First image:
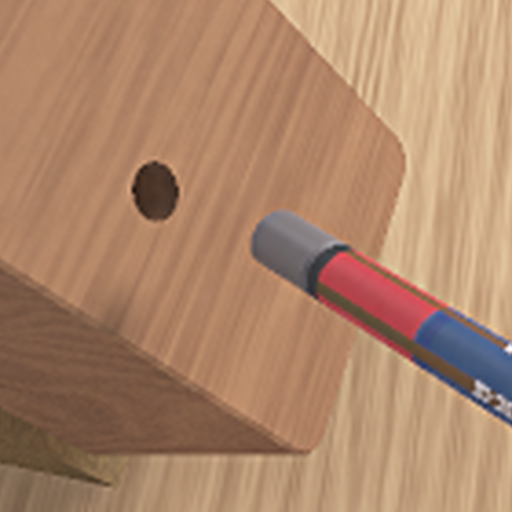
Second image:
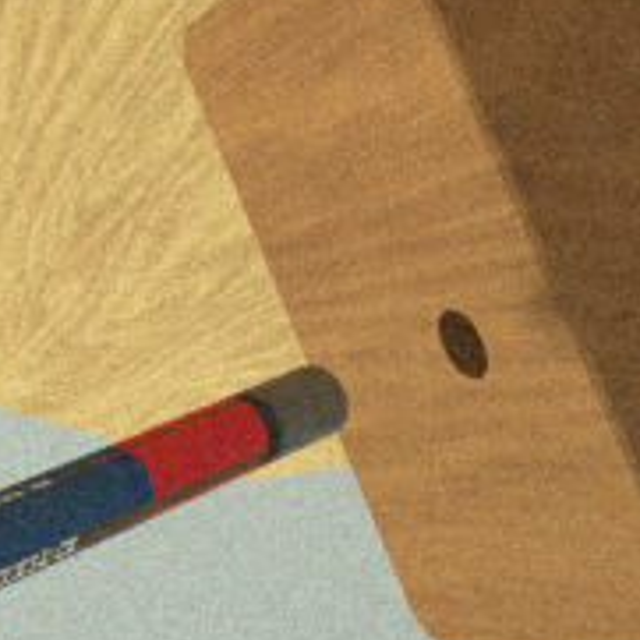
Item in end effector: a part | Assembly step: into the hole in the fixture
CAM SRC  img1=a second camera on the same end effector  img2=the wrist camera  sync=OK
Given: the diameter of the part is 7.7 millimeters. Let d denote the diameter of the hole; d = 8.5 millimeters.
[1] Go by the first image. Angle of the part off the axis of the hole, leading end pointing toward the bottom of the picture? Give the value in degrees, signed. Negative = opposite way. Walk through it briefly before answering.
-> Leading end at (271, 234)
30 mm back along its center line: (421, 328)
If it were straight, that would be at (470, 219)
The difference has a component of 101.7 px toward the bottom of the picture
At about 8.34 px/mm, that's 101.7 / 8.34 = 12.2 mm
Its tail end leans asin(12.2 / 30) = 24° that way, so its leading end points toward the top of the picture
So: -24
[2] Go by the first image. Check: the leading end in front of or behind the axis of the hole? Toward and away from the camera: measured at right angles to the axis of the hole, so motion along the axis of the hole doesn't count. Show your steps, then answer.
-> The first image: leading end at (271, 234), hole at (156, 191)
The second image: leading end at (321, 398), hole at (462, 344)
Let g be the gap along the axis, d the offset away from the first image's camera, and s the offset downward in the first image
s ≈ 7.2 mm
In the first image it looks 13.3 mm out along the axis: 0.72 g + 0.7 d - 0.02 s = 13.3
In the second image it looks -0.4 mm across the axis (down is positive): -0.88 d - 0.47 s = -0.4
Solving: g = 22.0 mm, d = -3.4 mm
So: In front
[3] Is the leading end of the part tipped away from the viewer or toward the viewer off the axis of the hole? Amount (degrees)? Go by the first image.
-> 15° away
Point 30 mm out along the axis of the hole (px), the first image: (333, 174)
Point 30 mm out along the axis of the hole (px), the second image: (233, 439)
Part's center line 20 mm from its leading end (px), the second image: (206, 448)
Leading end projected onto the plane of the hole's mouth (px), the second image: (495, 326)
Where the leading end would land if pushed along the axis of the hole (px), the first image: (141, 245)
